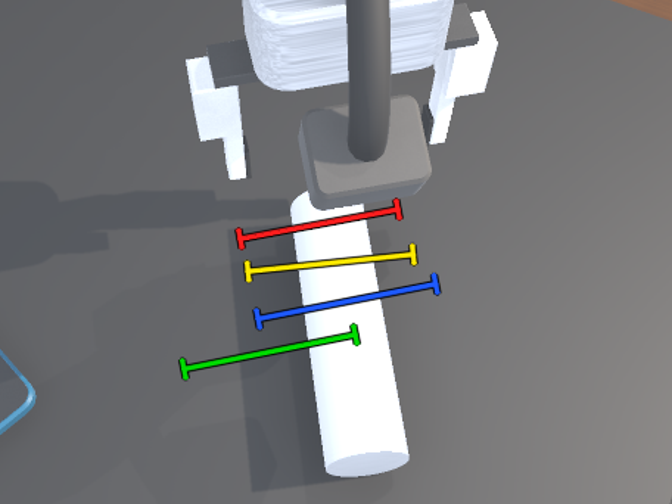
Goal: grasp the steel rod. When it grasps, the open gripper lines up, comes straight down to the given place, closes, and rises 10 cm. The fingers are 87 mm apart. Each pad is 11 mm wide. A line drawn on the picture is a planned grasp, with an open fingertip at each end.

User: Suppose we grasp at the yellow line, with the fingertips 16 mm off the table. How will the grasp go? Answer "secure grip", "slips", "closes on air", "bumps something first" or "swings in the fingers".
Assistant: swings in the fingers
